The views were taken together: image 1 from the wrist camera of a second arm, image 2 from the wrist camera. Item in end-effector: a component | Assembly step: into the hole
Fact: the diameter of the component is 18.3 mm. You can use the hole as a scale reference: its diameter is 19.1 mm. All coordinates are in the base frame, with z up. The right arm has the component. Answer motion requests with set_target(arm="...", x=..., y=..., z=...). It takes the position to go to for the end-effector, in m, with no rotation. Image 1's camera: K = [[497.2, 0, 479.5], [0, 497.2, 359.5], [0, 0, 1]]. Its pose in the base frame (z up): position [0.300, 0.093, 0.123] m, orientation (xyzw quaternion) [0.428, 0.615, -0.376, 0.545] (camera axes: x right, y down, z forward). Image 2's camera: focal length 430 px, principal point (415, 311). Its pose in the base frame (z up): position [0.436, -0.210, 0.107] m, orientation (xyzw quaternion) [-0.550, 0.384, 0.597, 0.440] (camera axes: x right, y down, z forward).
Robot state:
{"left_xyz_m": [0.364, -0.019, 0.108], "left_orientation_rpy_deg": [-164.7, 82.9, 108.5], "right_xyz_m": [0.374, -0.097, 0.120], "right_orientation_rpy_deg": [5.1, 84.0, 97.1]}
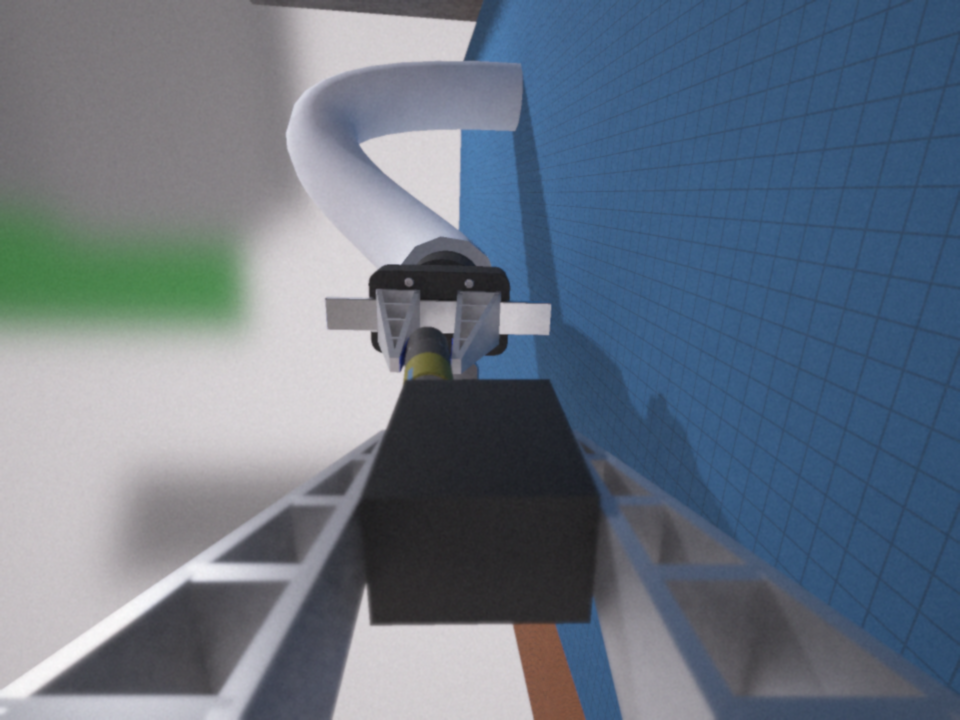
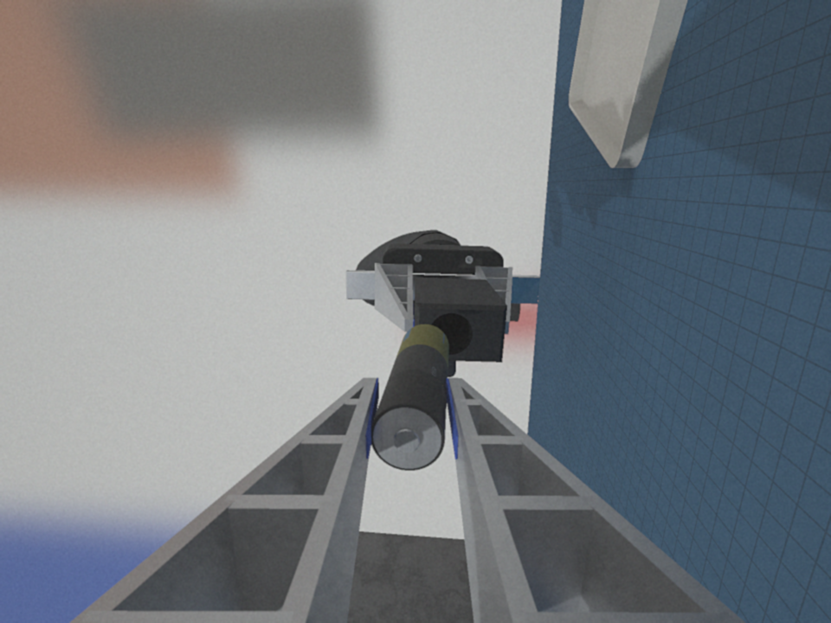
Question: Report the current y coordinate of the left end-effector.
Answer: -0.019 m

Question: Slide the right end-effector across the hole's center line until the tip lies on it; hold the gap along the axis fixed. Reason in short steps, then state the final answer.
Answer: Now at [0.374, -0.097, 0.120]
Move by [-0.002, 0.001, -0.012]
x: 0.374 - 0.002 = 0.372
y: -0.097 + 0.001 = -0.096
z: 0.120 - 0.012 = 0.108
=> set_target(arm="right", x=0.372, y=-0.096, z=0.108)

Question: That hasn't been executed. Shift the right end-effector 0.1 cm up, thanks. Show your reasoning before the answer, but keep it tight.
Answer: Now at [0.374, -0.097, 0.120]
Move by [0.000, 0.000, 0.001]
x: 0.374 + 0.000 = 0.374
y: -0.097 + 0.000 = -0.097
z: 0.120 + 0.001 = 0.121
=> set_target(arm="right", x=0.374, y=-0.097, z=0.121)

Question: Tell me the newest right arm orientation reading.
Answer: [5.1, 84.0, 97.1]
